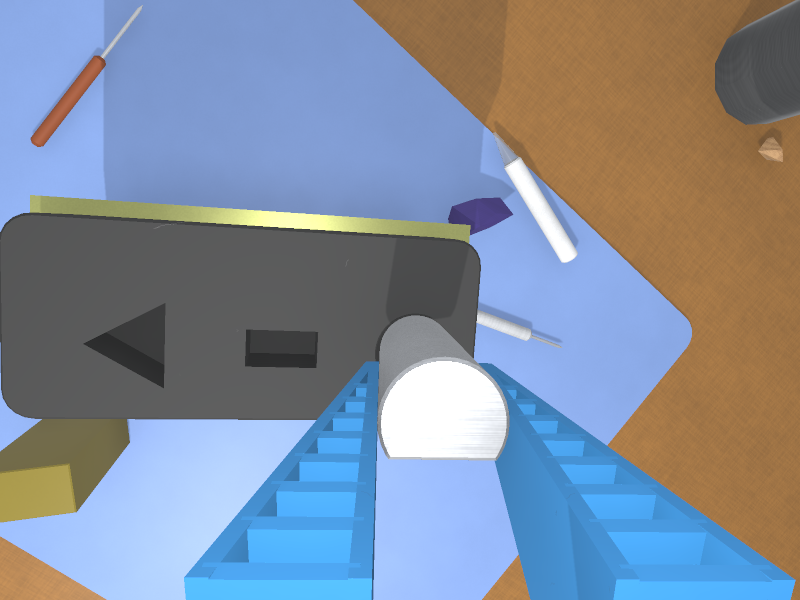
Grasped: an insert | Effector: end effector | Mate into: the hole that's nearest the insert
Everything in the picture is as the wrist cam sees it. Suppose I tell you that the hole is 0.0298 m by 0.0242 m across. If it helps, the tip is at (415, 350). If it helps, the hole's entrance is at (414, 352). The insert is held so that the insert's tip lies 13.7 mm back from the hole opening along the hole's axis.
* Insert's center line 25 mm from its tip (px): (419, 361)
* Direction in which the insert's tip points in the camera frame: [-0.03, -0.06, 1.00]
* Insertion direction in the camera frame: [-0.18, -0.13, 0.98]
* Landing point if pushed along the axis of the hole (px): (408, 343)
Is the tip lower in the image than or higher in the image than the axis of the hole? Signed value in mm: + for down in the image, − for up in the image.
-3.7
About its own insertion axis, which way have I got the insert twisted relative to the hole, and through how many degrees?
Counterclockwise, through 2 degrees.
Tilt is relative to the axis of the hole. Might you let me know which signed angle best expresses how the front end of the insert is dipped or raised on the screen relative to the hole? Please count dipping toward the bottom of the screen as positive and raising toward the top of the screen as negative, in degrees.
+4°
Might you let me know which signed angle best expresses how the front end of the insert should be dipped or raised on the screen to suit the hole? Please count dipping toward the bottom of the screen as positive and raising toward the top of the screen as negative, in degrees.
-4°
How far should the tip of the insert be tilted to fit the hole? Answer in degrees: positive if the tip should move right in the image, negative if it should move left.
-8°
